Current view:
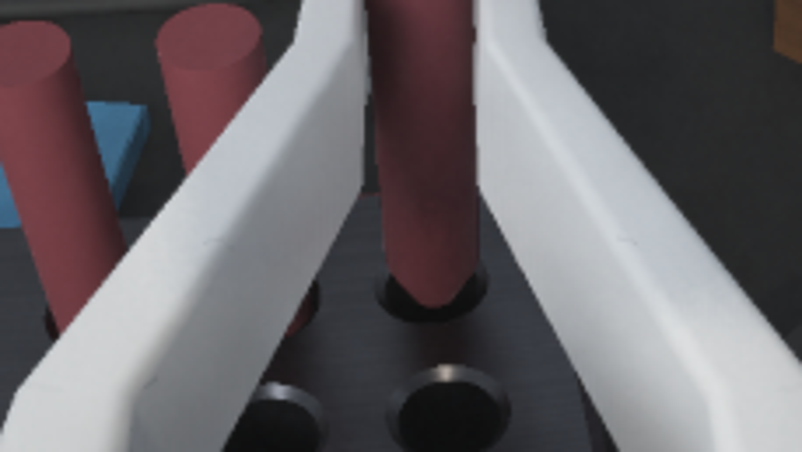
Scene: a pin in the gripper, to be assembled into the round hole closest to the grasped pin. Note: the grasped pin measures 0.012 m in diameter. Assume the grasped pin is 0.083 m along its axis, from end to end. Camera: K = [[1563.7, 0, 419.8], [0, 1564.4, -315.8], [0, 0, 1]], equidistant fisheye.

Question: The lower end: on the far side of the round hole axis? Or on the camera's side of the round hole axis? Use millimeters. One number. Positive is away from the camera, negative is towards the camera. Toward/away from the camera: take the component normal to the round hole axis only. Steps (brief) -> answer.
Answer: Lower end at (434, 289), round hole at (431, 282)
Gap along the axis ≈ 0.9 mm
Pushed straight in, it lands at (434, 293)
Its miss has a component of 11.4 px towards the camera
Scale that way ≈ 5.64 px/mm
Offset = 11.4 / 5.64 = 2.0 mm
=> -2.0
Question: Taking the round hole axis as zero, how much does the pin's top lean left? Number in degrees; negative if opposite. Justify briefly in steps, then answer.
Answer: Lower end at (434, 289)
30 mm back along its center line: (426, 129)
If it were straight, that would be at (415, 122)
The difference has a component of 9.6 px right
At about 8.59 px/mm, that's 9.6 / 8.59 = 1.1 mm
Its top leans asin(1.1 / 30) = 2° that way, so its lower end points left
=> -2
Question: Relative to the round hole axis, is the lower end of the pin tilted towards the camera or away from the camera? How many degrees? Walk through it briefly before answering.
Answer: If it were straight, the pin would be seen about 41° from end-on
It's seen about 39° from end-on
Its top leans 41 - 39 = 2° towards the camera, so its lower end points away from the camera
=> Away, 2 deg
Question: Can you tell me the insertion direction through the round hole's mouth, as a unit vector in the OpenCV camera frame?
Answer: [0.08, 0.89, 0.45]
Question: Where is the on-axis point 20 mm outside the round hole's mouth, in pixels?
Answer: (419, 175)
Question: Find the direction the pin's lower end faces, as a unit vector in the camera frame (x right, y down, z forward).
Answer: [0.04, 0.87, 0.48]
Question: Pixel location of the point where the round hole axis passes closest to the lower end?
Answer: (430, 278)
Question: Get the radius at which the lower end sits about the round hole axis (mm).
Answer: 2.0 mm
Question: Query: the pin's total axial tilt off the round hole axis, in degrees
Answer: 3 deg
